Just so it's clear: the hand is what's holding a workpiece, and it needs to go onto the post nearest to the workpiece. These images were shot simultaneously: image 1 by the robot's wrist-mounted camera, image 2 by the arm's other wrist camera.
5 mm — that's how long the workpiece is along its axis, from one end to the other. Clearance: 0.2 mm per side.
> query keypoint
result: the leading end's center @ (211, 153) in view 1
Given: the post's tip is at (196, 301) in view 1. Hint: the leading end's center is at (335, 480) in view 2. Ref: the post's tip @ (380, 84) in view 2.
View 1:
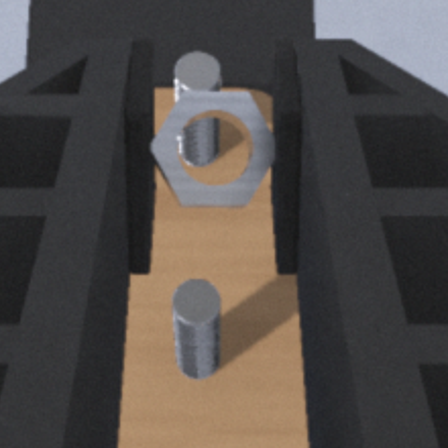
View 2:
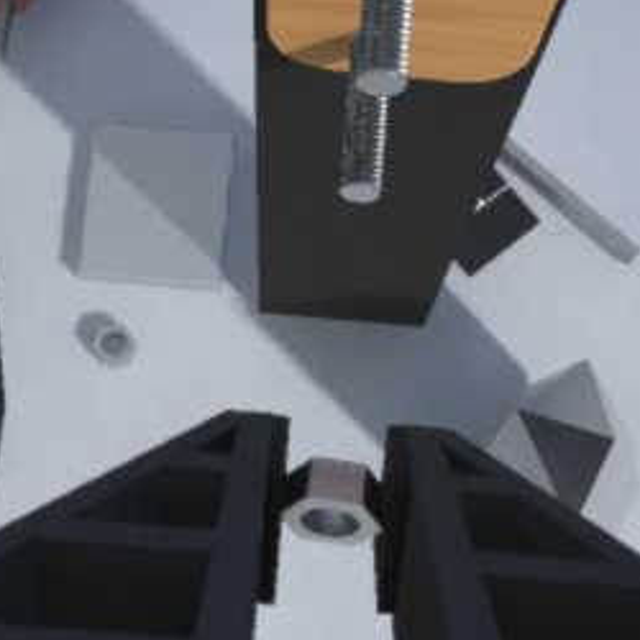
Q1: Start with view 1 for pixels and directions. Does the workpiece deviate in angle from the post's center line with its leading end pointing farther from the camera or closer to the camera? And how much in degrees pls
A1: farther, 19°

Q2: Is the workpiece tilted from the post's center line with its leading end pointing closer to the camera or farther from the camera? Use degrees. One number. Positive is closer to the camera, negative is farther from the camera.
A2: -19

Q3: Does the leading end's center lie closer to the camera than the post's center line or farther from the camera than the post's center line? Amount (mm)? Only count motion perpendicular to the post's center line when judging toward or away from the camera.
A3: closer, 2.5 mm

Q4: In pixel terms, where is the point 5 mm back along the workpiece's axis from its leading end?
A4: (215, 147)

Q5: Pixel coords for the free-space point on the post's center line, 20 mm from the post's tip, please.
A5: (194, 239)

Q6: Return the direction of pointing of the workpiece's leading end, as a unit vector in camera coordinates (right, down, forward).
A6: [-0.06, 0.09, 0.99]

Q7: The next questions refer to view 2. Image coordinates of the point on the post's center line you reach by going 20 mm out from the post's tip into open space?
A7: (368, 250)

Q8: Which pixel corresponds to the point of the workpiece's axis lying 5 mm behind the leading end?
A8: (330, 522)

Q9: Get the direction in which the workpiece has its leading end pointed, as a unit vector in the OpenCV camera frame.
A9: [0.11, -0.88, 0.47]

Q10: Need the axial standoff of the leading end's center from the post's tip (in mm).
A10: 46.9 mm

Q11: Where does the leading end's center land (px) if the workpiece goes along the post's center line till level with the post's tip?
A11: (366, 72)

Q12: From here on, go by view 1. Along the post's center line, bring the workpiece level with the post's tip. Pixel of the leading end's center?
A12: (212, 321)
